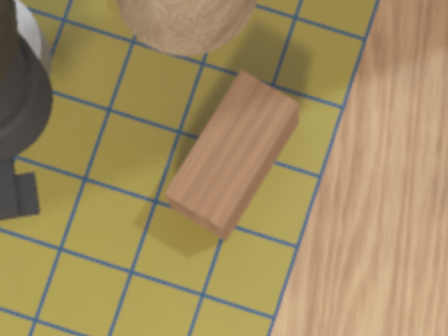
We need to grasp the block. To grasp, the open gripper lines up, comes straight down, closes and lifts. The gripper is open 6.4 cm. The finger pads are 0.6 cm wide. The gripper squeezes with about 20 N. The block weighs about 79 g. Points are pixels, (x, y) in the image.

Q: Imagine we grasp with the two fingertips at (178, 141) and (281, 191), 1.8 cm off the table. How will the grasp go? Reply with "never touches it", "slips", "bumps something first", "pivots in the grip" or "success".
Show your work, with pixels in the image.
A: Way in: clear.
The fingers overlap it by 2.7 cm from their tips.
Width at the pads: 3.6 cm
Once gripped, the pads press on it about 5° from head-on.
Weight: about 79 g
Center of mass: (233, 157), 0.5 cm horizontally from the middle of where it's gripped
The pads can hold that.
Answer: success
